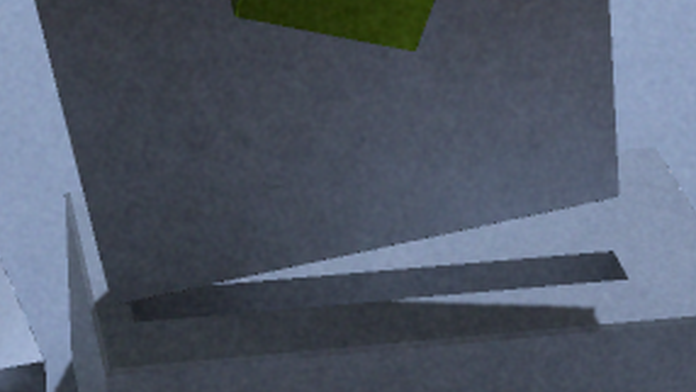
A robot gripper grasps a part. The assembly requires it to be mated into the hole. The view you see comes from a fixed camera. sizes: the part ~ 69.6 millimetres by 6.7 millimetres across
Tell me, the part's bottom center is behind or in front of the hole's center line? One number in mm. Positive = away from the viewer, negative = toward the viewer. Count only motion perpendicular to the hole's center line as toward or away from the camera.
-0.9
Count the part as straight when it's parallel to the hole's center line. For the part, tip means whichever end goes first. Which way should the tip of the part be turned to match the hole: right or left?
Left
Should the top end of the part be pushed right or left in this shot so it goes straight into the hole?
Right.
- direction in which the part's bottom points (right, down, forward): [0.17, 0.73, 0.66]
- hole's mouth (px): (380, 285)
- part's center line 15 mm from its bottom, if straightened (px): (369, 142)
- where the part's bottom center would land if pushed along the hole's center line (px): (357, 287)
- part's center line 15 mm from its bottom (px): (346, 141)
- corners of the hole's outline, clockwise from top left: (126, 292), (613, 250), (629, 279), (134, 322)
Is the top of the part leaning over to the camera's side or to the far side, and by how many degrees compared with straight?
To the far side, 2 degrees.
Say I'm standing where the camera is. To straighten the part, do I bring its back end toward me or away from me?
Toward
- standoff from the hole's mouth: 7.8 mm
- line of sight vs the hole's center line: 55°
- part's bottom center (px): (361, 239)
